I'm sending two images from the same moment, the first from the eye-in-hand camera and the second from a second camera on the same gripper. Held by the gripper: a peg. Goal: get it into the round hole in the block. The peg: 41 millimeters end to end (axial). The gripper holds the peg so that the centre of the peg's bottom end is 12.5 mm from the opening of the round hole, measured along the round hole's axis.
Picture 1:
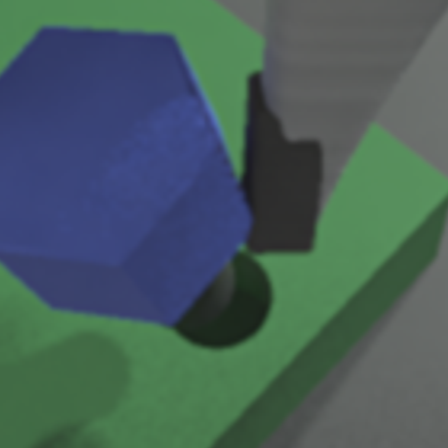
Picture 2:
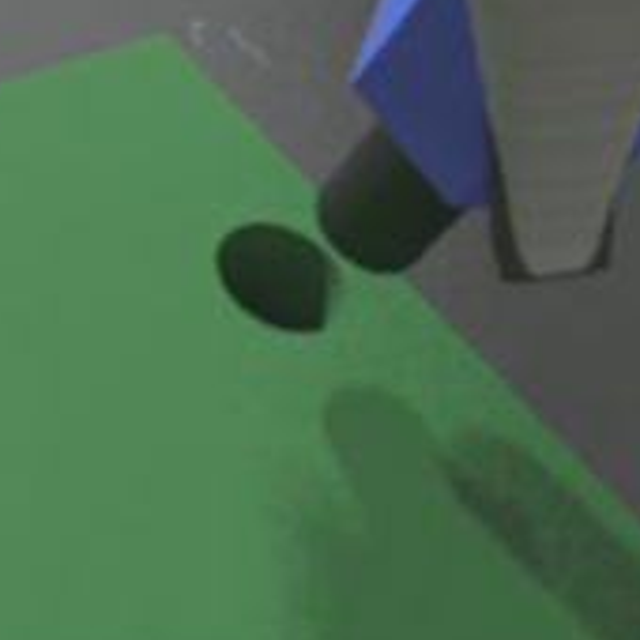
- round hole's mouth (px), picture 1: [217, 297]
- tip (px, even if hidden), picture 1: [188, 287]
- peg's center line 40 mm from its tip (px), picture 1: [79, 140]
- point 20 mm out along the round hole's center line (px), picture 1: [205, 236]
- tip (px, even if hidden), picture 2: [365, 229]
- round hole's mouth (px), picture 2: [283, 276]
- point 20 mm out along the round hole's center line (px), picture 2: [366, 149]
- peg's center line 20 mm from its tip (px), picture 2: [466, 116]
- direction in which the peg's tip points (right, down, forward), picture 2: [-0.56, 0.49, 0.67]
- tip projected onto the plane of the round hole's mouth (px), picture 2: [312, 304]
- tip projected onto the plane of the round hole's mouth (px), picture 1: [197, 321]
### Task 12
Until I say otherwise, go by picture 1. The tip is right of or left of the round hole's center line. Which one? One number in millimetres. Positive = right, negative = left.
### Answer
-3.3
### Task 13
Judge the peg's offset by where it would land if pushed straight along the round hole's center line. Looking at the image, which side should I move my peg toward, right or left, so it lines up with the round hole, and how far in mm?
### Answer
Right, 3.3 mm
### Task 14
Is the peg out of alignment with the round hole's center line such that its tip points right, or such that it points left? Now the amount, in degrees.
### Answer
right, 9°
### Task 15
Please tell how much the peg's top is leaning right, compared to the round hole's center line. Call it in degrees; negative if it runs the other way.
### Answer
-9
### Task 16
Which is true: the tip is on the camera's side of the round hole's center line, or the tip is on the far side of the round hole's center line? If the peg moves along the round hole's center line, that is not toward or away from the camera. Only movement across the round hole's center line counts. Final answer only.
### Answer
camera's side
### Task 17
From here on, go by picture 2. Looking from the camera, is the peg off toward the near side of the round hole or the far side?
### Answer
Near side
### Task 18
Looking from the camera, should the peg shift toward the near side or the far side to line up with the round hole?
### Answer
Far side
